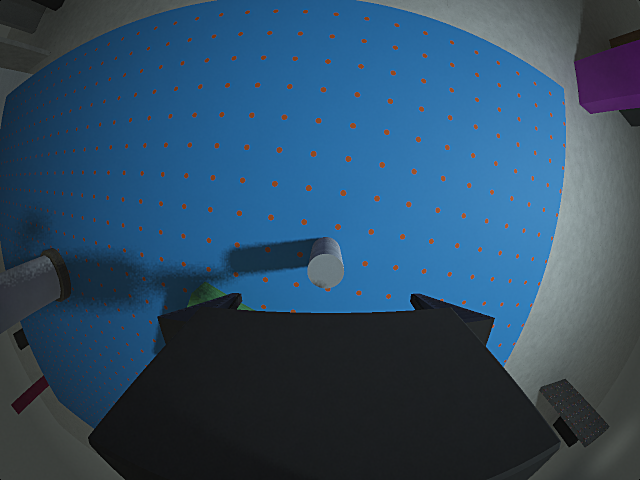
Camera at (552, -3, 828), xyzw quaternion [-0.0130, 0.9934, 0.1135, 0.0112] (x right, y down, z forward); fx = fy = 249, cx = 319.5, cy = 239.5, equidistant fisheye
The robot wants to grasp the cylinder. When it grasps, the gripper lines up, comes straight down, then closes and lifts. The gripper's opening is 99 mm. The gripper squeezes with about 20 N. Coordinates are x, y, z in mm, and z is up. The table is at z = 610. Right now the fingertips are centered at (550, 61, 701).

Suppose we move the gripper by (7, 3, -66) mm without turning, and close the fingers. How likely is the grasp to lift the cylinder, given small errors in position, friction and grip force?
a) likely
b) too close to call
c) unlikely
a

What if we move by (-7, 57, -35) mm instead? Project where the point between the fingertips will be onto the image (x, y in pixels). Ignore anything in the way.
(332, 343)

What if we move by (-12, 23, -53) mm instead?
(340, 296)
